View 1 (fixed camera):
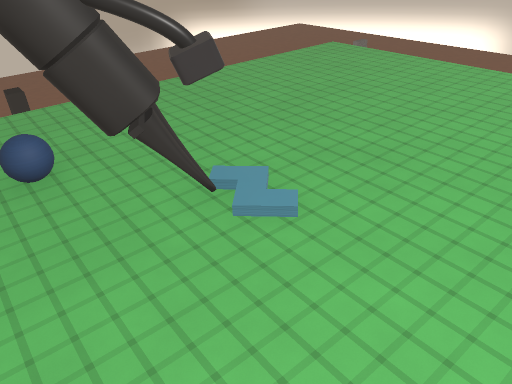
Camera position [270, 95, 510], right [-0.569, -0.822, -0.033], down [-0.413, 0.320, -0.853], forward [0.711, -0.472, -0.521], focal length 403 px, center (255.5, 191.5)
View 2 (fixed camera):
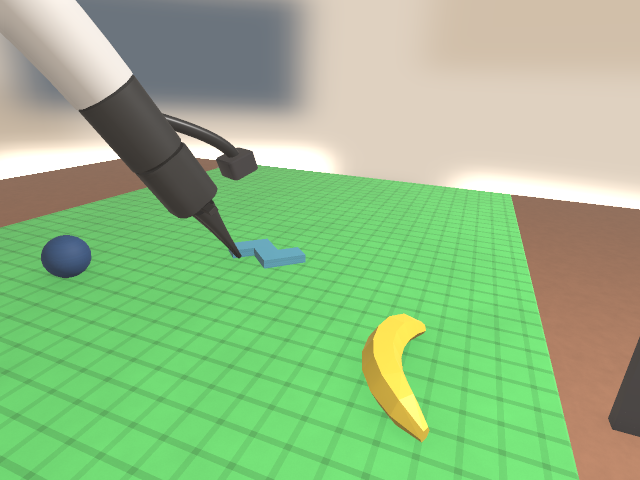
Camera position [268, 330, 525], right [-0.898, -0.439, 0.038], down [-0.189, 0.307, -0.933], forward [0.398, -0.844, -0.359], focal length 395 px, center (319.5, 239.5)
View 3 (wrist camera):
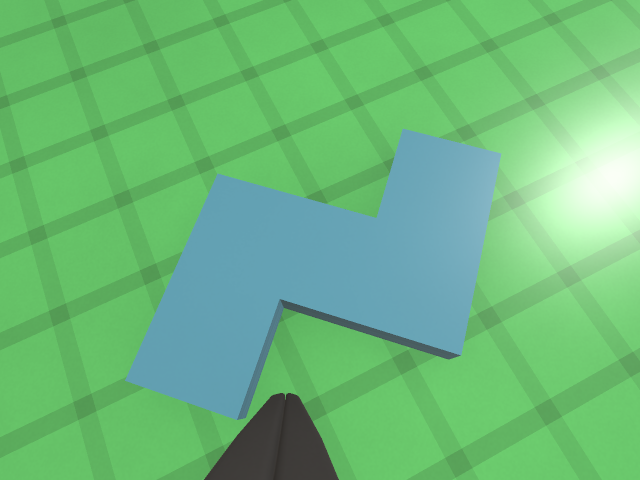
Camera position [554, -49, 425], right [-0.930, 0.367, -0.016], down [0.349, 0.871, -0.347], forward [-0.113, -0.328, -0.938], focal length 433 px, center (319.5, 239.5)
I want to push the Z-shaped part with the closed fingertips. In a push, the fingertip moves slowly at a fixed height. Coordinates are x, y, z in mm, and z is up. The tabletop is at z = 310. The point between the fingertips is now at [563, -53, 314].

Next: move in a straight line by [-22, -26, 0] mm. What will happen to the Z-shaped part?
It slides along with almost no turn.

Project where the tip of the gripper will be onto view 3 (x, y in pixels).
[329, 270]

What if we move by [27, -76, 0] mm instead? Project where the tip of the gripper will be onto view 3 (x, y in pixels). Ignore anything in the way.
[110, 176]
